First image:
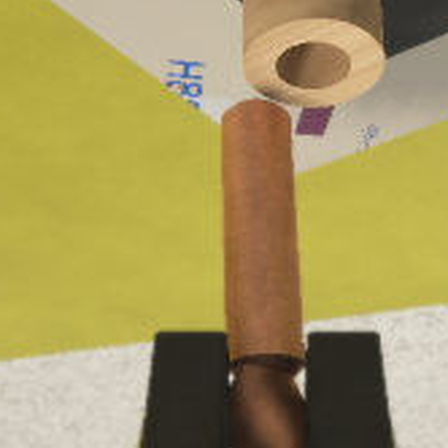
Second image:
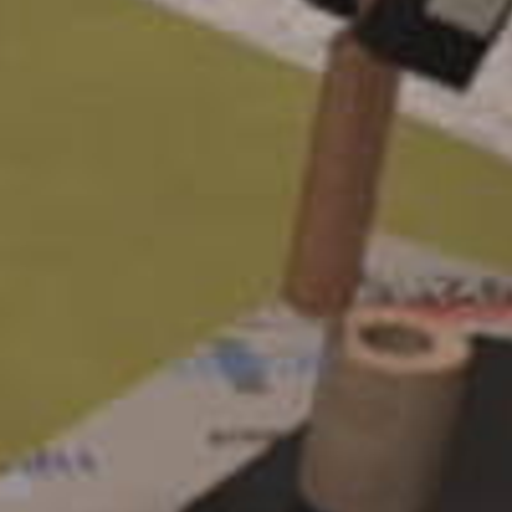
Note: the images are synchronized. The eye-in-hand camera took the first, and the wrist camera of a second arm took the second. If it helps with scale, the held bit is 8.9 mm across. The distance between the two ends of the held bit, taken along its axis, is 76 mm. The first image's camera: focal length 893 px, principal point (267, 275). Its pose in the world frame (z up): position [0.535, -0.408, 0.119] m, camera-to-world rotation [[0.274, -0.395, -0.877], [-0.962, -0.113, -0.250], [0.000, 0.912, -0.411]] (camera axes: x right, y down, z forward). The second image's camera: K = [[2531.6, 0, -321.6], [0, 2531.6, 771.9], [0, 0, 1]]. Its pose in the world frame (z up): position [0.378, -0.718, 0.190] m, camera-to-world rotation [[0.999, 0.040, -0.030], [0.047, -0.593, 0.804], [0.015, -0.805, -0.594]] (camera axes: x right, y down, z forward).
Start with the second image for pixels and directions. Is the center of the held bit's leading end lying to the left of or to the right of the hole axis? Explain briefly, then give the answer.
Leading end at (316, 306), hole at (397, 338)
Gap along the axis ≈ 1.8 mm
Pushed straight in, it lands at (314, 319)
Its miss has a component of 85.5 px left
Scale that way ≈ 8.47 px/mm
Offset = 85.5 / 8.47 = 10.1 mm
Answer: left

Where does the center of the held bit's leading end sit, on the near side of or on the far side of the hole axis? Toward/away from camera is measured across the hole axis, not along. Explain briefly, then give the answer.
The second image: leading end at (316, 306), hole at (397, 338)
The first image: leading end at (255, 115), hole at (313, 66)
Let g be the gap along the axis, d the offset away from the second image's camera, and s the offset to the right in the second image
s ≈ -10.1 mm
In the second image it looks 2.5 mm out along the axis: 0.9 g + 0.43 d + 0.01 s = 2.5
In the first image it looks -7.4 mm across the axis (right is positive): -0.83 d + 0.55 s = -7.4
Solving: g = 1.8 mm, d = 2.2 mm
Answer: far side

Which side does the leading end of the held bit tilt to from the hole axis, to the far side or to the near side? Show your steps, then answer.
If it were straight, the held bit would be seen about 65° from end-on
It's seen about 63° from end-on
Its back end leans 65 - 63 = 2° to the near side, so its leading end points to the far side
Answer: far side
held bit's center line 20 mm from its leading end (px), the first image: (261, 258)
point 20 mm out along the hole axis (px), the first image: (317, 214)
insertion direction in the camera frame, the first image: [0.00, -0.91, 0.41]
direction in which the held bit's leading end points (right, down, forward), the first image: [-0.04, -0.91, 0.41]
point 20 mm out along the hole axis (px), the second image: (428, 182)
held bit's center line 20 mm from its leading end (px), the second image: (347, 152)
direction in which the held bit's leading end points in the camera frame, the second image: [-0.02, 0.78, 0.62]
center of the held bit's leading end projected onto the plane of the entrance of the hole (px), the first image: (255, 103)
